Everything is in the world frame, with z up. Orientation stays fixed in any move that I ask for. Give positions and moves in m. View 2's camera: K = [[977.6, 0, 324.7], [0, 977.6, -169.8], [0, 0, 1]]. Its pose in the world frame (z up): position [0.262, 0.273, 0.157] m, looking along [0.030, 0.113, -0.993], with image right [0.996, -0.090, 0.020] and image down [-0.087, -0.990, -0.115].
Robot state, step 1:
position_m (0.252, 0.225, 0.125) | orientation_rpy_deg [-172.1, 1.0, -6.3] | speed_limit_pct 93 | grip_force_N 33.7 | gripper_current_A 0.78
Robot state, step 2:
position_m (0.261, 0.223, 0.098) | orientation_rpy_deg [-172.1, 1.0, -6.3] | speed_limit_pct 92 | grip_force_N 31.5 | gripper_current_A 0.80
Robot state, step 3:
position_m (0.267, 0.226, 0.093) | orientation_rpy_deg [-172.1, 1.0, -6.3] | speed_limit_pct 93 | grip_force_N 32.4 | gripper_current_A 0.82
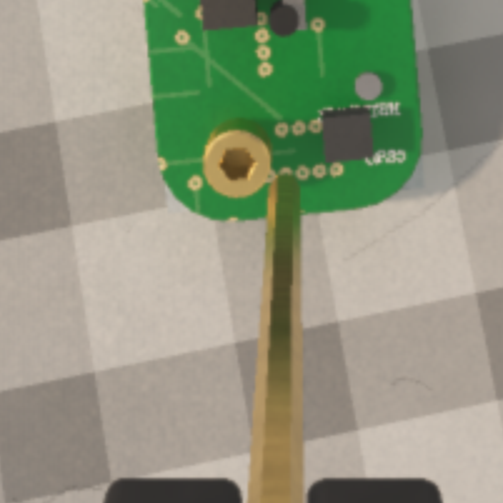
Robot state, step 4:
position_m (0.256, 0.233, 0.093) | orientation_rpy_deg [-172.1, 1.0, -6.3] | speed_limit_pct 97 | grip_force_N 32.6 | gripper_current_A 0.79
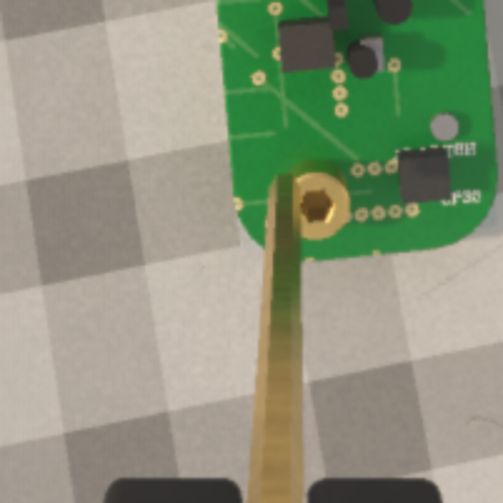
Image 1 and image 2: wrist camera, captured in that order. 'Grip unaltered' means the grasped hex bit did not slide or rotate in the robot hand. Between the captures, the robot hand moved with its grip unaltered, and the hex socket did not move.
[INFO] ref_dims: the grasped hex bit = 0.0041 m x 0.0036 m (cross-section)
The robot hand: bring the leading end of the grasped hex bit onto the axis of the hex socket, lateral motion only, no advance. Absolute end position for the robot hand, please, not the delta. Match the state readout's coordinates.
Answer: (0.260, 0.227, 0.092)

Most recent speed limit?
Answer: 97%

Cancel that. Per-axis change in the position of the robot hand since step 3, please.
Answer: (-0.011, 0.007, 0.000)
